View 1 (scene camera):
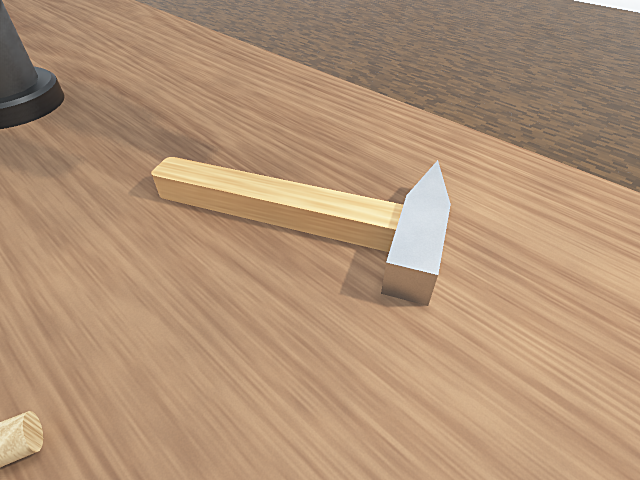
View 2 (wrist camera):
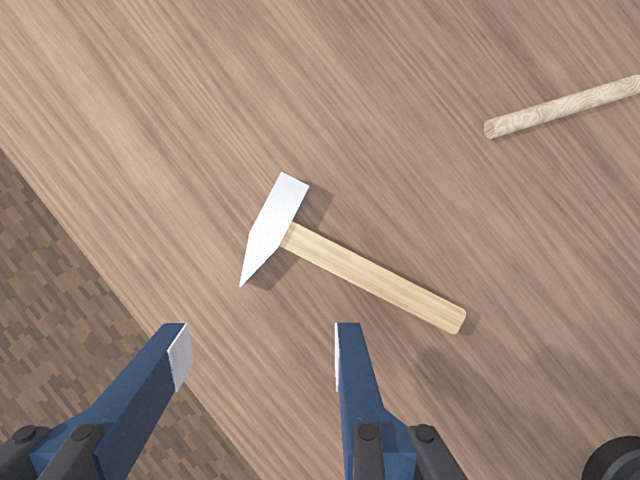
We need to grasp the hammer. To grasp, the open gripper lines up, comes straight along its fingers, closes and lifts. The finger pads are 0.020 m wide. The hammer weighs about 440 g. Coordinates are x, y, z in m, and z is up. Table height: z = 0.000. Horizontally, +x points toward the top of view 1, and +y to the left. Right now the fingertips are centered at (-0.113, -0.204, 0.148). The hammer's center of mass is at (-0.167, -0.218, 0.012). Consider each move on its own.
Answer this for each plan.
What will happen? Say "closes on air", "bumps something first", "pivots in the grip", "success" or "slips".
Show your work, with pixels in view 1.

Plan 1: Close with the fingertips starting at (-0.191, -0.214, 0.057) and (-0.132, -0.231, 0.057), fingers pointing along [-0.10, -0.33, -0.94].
Open fingertips: (417, 196) and (429, 130)
Their height above the table: 0.057 m
Way in: clear.
Between the pads: nothing. They close 0.030 m short of it.
Answer: closes on air

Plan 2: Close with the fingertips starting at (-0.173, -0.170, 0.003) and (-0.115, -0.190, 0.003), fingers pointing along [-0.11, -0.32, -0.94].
Open fingertips: (323, 250) and (351, 188)
Their height above the table: 0.003 m
Way in: a finger hits the table at (308, 250).
Answer: bumps something first

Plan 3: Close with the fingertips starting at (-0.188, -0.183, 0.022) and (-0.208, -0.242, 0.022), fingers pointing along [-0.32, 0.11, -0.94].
Open fingertips: (348, 244) and (468, 273)
Their height above the table: 0.022 m
Way in: clear.
The fingers overlap it by 0.007 m from their tips.
Width at the pads: 0.025 m
Once gripped, the pads press on it head-on.
Weight: about 440 g
Center of mass: (404, 230)
The pads can hold that.
Answer: success

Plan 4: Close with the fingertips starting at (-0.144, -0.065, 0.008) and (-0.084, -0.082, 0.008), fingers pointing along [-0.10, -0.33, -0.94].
Open fingertips: (157, 211) and (203, 158)
Their height above the table: 0.008 m
Way in: clear.
The fingers overlap it by 0.016 m from their tips.
Width at the pads: 0.023 m
Once gripped, the pads press on it head-on.
Weight: about 440 g
Center of mass: (404, 230)
That's more twist than the pads can resist.
Answer: pivots in the grip

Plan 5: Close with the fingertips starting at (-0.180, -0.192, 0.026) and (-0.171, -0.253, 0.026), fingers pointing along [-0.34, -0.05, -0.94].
Open fingertips: (363, 230) and (473, 218)
Their height above the table: 0.026 m
Way in: clear.
The fingers overlap it by 0.003 m from their tips.
They meet a corner or a slope.
That's too steep for friction to hold.
Answer: slips
